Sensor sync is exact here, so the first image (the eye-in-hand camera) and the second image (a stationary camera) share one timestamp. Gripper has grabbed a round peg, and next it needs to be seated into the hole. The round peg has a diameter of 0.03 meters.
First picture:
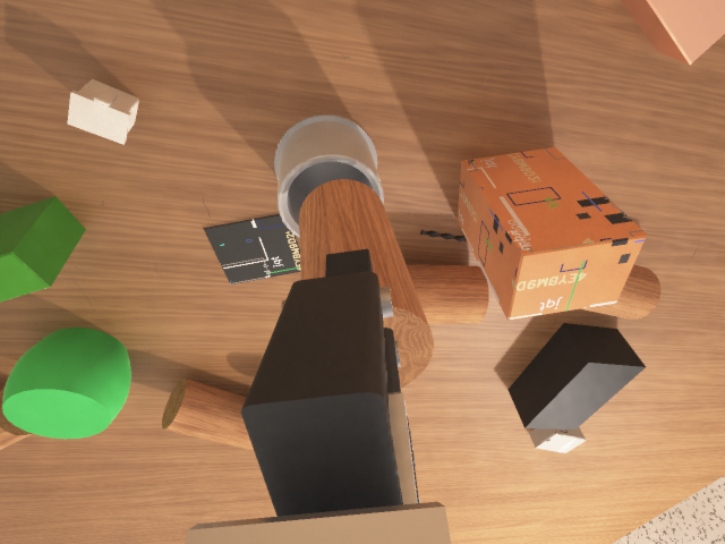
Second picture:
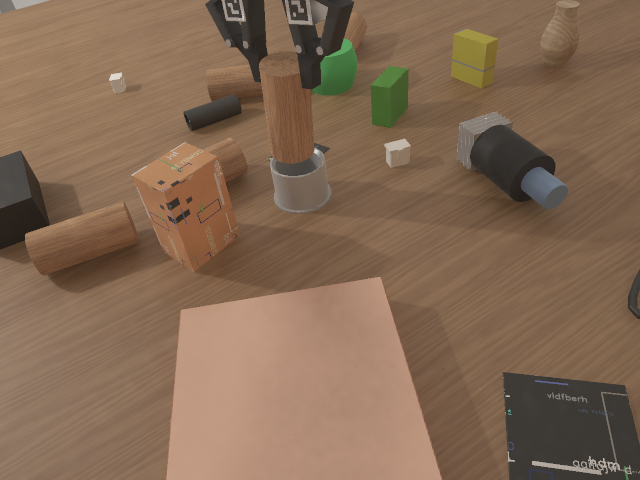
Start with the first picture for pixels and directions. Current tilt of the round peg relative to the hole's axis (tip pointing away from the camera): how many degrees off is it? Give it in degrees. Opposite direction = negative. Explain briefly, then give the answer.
If it were straight, the round peg would be seen about 35° from end-on
It's seen about 29° from end-on
Its rear end leans 35 - 29 = 6° closer to the camera, so its tip points farther from the camera
So: 6
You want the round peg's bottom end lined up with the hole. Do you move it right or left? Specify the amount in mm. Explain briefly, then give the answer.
Tip at (342, 219), hole at (331, 204)
Gap along the axis ≈ 10.9 mm
Pushed straight in, it lands at (339, 202)
Its miss has a component of 8.4 px right
Scale that way ≈ 2.72 px/mm
Offset = 8.4 / 2.72 = 3.1 mm
So: 3.1 mm left
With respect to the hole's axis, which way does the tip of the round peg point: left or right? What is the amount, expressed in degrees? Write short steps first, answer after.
Tip at (342, 219)
10 mm back along its center line: (345, 234)
If it were straight, that would be at (345, 236)
The difference has a component of 0.6 px right
At about 3.03 px/mm, that's 0.6 / 3.03 = 0.2 mm
Its rear end leans asin(0.2 / 10) = 1° that way, so its tip points left
So: 1 degree left
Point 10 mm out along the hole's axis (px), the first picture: (333, 219)
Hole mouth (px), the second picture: (297, 160)
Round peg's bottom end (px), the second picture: (292, 149)
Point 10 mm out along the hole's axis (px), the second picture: (295, 148)
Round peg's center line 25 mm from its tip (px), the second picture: (289, 118)
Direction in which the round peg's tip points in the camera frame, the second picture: [0.04, 0.68, 0.73]
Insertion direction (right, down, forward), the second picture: [0.10, 0.73, 0.67]
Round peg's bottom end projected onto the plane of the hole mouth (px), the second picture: (294, 163)
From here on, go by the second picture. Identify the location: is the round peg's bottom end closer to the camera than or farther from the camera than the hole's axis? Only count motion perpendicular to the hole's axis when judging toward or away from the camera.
Closer
